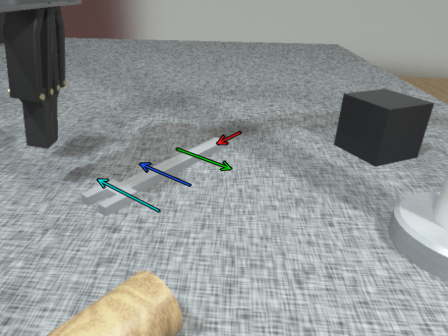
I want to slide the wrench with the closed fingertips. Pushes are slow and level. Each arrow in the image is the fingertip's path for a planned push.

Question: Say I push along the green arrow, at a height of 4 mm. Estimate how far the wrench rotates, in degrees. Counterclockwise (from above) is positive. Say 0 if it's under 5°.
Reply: -37
